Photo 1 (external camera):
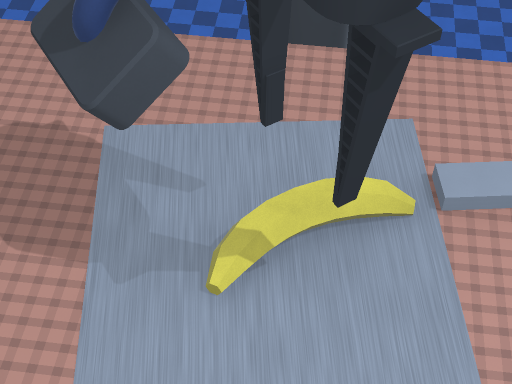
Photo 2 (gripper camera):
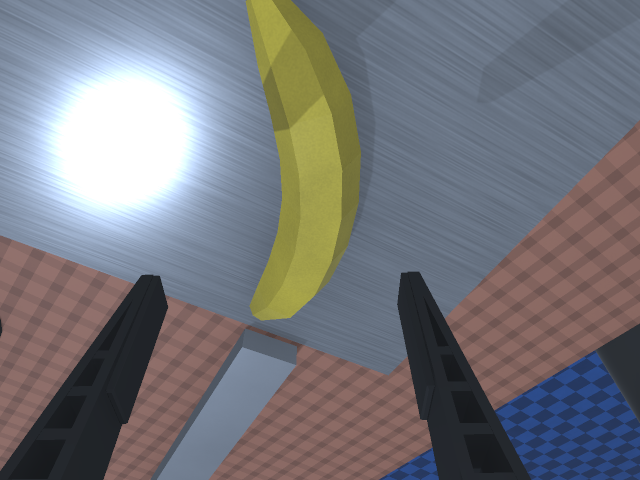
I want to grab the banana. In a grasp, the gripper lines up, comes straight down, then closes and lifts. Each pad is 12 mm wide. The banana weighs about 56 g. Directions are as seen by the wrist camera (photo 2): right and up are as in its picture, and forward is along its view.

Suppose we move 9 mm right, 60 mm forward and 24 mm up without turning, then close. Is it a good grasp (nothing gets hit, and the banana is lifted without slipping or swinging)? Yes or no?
Yes

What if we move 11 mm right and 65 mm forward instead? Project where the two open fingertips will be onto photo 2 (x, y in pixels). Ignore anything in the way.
(243, 274) and (399, 272)

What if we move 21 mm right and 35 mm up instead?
(240, 163) and (474, 160)

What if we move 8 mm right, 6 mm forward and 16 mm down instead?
(200, 343) and (424, 340)

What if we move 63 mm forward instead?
(215, 274) and (373, 272)
